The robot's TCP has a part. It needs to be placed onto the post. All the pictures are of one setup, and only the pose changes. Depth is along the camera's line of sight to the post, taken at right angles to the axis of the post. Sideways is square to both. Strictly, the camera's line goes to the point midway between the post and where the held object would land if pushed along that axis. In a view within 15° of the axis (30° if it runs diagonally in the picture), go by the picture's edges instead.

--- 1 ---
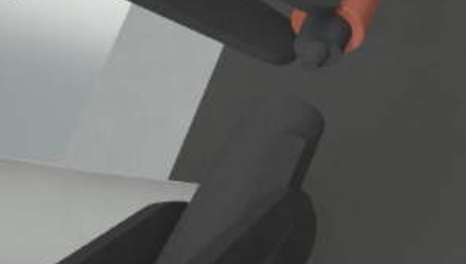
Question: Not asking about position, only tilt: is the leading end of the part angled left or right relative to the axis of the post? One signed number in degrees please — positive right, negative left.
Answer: 0
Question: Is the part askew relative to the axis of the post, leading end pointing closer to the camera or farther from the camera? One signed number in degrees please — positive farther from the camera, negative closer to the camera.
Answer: 0
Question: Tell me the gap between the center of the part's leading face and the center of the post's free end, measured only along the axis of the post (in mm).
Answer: 18.4 mm

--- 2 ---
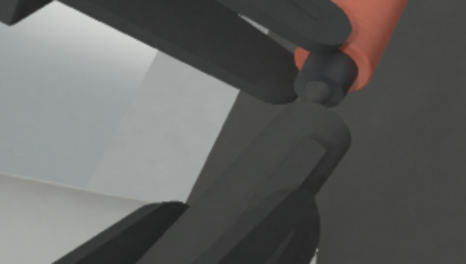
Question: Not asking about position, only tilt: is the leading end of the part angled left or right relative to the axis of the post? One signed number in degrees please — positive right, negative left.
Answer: 9
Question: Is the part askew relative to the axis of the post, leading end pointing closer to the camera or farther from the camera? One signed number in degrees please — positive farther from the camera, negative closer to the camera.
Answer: 2
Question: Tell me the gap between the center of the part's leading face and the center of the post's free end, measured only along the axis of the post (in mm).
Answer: 3.4 mm

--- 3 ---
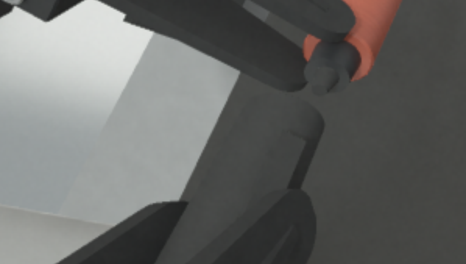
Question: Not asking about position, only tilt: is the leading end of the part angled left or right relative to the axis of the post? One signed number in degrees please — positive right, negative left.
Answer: -4
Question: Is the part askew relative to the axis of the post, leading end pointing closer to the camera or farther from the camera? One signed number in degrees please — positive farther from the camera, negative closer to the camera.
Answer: -5
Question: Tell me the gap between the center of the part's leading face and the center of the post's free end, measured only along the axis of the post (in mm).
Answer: 17.8 mm

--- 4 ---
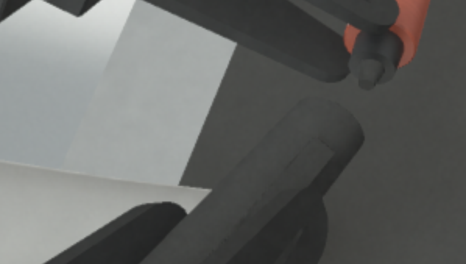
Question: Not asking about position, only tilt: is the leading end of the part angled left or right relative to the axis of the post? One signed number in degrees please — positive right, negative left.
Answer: 16
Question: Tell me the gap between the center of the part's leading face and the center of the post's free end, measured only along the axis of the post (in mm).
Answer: 14.1 mm
